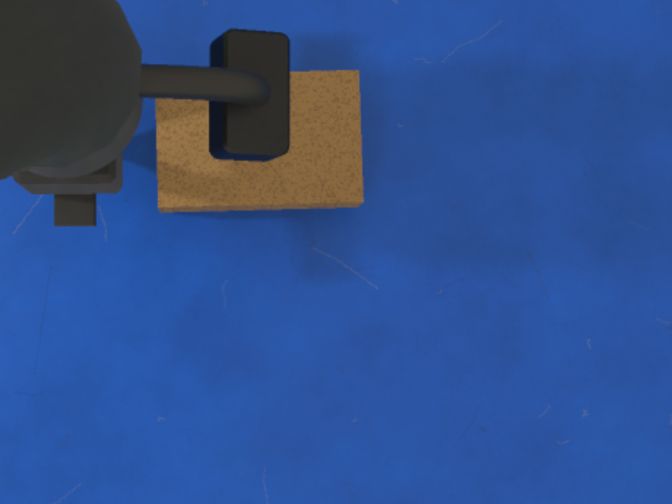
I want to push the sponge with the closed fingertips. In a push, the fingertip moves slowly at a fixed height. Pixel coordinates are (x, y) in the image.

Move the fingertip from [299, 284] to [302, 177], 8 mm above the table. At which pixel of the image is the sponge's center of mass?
[257, 142]

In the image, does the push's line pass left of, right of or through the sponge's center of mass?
Right of it

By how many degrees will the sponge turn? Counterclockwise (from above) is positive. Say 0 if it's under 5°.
15
